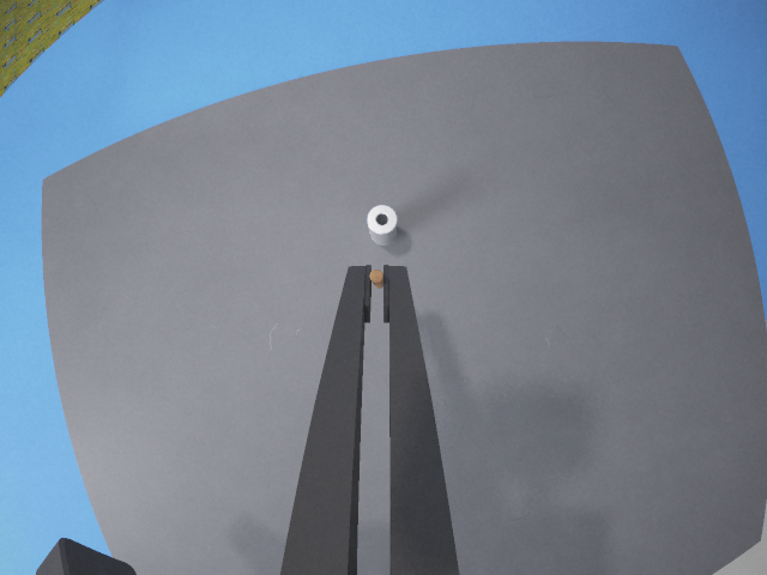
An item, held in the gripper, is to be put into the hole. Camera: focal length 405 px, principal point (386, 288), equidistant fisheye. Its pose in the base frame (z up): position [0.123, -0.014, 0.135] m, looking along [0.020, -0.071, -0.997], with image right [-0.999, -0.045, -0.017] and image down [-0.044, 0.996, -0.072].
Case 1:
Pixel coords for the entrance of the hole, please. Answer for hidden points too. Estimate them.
(382, 219)
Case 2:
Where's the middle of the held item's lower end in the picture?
(379, 283)
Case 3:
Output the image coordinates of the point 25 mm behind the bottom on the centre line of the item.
(378, 280)
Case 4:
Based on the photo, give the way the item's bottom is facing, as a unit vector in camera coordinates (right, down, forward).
[0.00, 0.04, 1.00]
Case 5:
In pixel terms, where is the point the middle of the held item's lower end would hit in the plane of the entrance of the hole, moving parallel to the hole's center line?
(379, 284)
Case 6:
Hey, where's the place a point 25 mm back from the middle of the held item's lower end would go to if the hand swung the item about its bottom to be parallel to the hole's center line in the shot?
(377, 278)
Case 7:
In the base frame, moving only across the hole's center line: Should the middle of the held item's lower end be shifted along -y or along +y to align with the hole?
-y
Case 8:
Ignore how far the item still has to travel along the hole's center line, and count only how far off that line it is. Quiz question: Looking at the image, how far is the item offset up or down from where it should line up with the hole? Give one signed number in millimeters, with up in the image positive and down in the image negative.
-30.5 mm
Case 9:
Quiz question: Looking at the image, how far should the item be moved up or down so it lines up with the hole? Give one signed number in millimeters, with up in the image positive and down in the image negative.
+30.5 mm
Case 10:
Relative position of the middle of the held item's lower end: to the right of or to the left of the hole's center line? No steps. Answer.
Left
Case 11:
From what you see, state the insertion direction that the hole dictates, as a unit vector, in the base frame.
[0.00, 0.00, -1.00]
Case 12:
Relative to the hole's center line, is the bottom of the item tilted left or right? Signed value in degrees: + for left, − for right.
1
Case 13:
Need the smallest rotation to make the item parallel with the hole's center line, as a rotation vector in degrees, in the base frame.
[2, 1, 0]
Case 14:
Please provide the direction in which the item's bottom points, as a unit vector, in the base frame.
[0.02, -0.03, -1.00]
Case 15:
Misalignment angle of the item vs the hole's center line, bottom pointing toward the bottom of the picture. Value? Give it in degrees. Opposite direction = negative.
-2
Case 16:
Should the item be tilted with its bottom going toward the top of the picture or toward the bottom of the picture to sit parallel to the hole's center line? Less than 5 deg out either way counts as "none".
none
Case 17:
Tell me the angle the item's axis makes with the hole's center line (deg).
2
